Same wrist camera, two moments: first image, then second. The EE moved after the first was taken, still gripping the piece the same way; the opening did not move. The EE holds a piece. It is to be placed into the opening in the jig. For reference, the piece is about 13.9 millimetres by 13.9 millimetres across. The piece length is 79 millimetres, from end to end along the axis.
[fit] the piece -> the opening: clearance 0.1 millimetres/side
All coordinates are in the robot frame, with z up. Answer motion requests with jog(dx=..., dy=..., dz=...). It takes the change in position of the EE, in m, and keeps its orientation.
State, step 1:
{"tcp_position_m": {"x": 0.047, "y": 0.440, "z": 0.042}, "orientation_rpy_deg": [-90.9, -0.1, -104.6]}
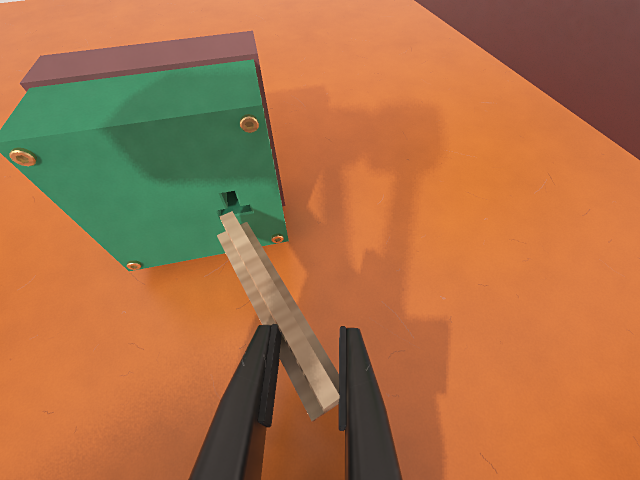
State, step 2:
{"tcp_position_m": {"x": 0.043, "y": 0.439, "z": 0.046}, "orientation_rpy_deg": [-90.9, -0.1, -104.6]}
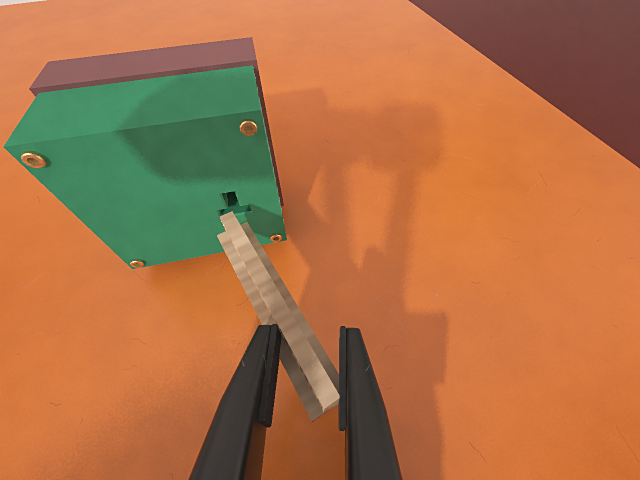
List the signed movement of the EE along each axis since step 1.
{"x": -0.004, "y": -0.001, "z": 0.004}
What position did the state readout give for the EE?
{"x": 0.043, "y": 0.439, "z": 0.046}
